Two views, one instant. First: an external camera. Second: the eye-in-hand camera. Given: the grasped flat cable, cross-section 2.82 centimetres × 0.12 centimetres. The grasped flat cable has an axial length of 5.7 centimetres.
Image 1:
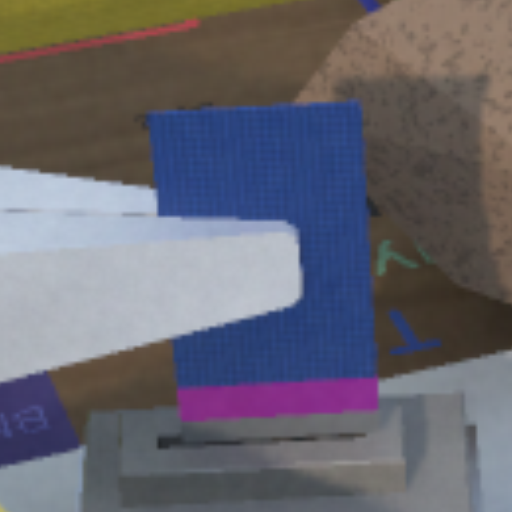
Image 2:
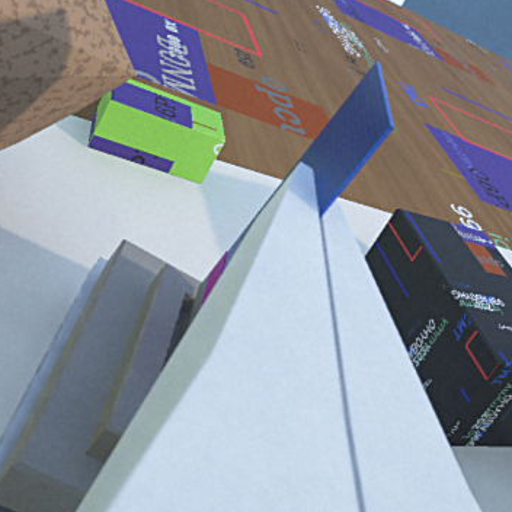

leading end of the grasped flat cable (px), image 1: (281,434)
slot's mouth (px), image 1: (261,435)
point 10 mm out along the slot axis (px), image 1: (256,382)
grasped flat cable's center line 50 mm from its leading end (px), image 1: (258,150)
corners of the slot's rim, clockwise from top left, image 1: (157,435), (363,424), (364,436), (157,447)
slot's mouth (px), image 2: (176,349)
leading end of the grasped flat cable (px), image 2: (187,337)
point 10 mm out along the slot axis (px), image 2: (208,309)
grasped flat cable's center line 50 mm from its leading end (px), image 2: (357,124)
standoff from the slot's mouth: 0.9 mm
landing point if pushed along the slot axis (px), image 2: (185,340)
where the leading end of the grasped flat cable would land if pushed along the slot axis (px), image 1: (282,439)

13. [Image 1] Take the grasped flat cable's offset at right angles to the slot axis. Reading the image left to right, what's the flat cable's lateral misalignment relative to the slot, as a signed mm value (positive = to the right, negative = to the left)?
+3.0 mm

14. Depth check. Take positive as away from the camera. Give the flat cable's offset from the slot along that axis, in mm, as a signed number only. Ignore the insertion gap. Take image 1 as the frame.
-1.1

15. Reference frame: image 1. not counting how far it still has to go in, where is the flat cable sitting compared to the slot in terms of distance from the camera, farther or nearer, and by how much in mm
nearer, 1.1 mm
